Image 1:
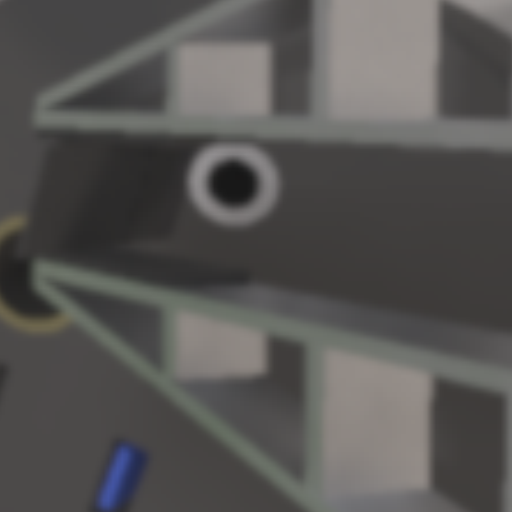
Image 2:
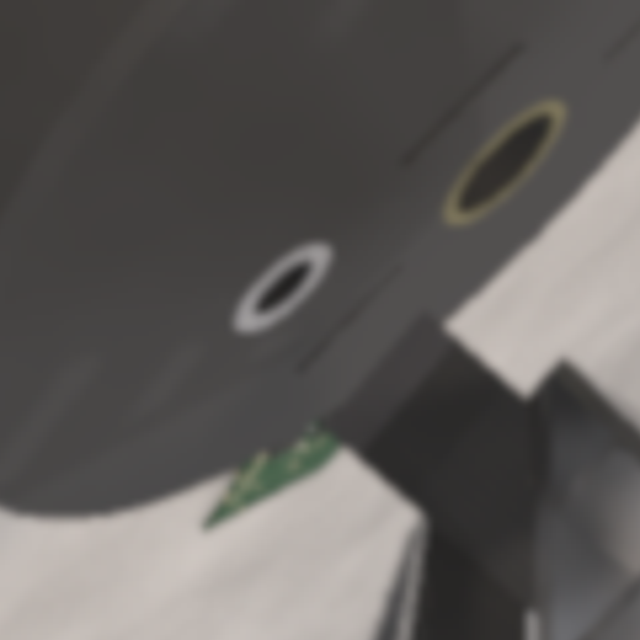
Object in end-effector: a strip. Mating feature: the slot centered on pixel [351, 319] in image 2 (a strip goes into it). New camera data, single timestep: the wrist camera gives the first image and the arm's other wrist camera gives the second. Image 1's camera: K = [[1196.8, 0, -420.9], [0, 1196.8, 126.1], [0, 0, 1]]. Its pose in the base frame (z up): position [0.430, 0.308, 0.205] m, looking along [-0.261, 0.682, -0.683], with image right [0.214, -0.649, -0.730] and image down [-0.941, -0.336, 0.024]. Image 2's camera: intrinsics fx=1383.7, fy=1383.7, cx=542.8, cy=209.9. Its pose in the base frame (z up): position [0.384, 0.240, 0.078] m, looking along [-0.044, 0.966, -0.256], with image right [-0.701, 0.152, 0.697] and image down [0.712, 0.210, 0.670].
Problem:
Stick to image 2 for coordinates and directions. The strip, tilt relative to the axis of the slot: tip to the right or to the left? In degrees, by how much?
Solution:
5.3° left
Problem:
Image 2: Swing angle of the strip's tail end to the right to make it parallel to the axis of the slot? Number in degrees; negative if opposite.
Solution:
-5.3
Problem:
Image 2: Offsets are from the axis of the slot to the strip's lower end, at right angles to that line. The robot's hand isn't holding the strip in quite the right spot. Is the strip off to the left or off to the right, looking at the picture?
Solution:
It's off to the left.
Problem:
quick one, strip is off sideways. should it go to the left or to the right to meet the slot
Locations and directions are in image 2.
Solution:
to the right
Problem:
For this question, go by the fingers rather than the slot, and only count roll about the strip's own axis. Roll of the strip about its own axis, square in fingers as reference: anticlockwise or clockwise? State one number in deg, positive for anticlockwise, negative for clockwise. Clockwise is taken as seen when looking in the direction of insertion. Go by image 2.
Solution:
-17.0
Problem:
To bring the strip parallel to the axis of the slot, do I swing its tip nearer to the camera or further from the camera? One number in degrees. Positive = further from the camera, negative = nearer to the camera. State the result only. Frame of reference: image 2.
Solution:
+9.3
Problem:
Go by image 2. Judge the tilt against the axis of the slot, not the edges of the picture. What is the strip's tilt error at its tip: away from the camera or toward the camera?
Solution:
The tip is off by 9.3° toward the camera.
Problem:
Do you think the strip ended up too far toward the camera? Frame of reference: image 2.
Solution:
Yes
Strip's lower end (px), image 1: (183, 185)
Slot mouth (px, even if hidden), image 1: (82, 128)
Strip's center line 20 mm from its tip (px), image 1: (86, 195)
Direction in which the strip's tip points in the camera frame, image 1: [0.84, -0.03, 0.54]
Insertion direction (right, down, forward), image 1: [0.73, -0.02, 0.68]
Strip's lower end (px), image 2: (374, 368)
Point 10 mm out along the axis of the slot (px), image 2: (415, 386)
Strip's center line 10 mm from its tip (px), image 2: (458, 442)
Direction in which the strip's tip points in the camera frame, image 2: [-0.76, -0.64, 0.08]
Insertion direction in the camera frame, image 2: [-0.70, -0.67, 0.26]
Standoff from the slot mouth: 10.7 mm
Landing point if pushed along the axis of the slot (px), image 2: (296, 287)
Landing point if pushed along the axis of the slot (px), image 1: (214, 181)
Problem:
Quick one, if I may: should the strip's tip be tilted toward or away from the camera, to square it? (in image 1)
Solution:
Away
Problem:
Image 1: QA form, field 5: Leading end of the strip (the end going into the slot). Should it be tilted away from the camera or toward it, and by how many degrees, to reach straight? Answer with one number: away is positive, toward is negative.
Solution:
10.7°
